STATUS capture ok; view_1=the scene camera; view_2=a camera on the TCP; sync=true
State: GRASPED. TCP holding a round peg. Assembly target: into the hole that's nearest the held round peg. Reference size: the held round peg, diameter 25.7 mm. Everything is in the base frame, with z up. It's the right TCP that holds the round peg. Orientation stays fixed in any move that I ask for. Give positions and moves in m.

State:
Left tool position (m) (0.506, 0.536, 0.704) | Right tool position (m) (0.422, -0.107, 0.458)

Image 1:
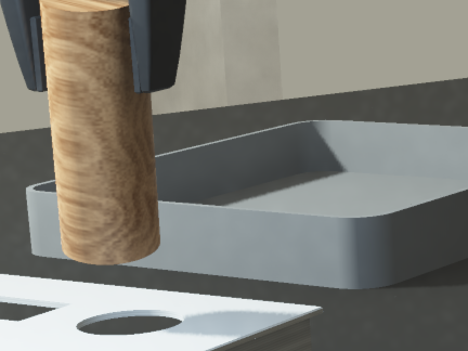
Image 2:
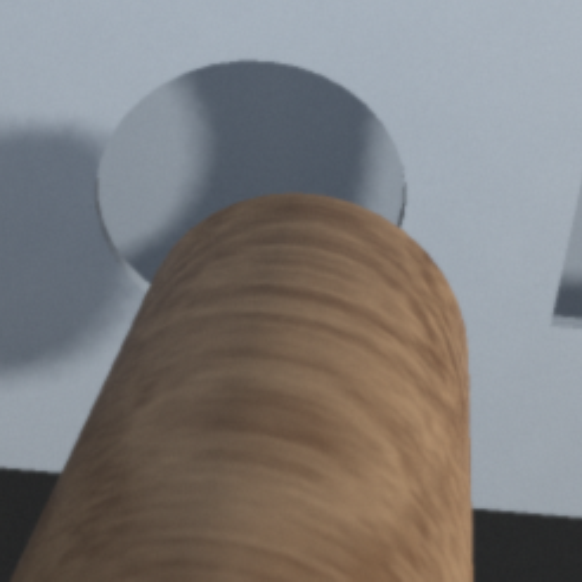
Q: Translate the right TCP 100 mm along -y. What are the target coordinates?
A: (0.422, -0.207, 0.458)
